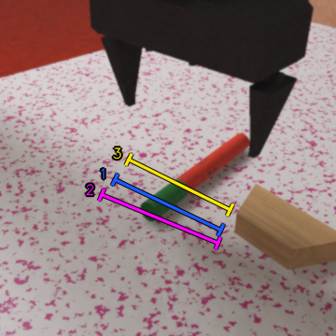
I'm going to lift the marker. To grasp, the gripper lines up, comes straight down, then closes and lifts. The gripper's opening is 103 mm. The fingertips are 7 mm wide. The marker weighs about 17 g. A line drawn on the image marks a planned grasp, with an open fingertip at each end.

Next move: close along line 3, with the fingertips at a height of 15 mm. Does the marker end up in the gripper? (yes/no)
no
